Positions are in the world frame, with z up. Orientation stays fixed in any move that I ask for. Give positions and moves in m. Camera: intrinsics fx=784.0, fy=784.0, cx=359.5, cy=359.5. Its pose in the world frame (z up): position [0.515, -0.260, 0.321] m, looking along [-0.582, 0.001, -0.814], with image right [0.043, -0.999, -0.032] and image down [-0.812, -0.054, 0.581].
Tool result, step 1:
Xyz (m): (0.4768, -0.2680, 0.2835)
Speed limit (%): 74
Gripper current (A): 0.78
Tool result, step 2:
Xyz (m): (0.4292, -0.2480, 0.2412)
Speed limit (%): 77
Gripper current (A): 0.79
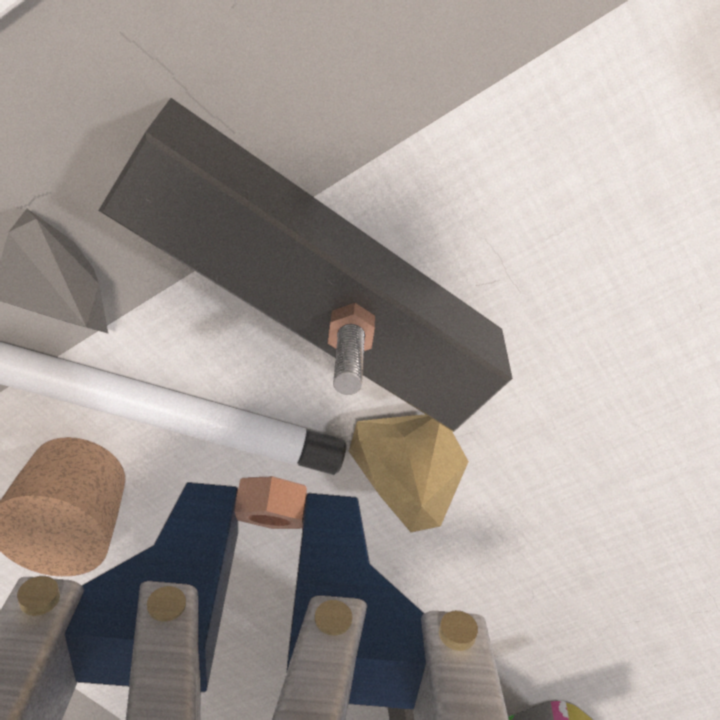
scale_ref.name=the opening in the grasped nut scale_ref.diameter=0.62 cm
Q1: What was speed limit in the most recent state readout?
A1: 77%
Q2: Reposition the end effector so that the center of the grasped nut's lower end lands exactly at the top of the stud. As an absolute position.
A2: (0.4159, -0.2572, 0.1984)
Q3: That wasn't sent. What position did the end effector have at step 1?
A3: (0.4768, -0.2680, 0.2835)
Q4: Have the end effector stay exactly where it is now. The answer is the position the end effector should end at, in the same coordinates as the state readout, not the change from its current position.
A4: (0.4292, -0.2480, 0.2412)
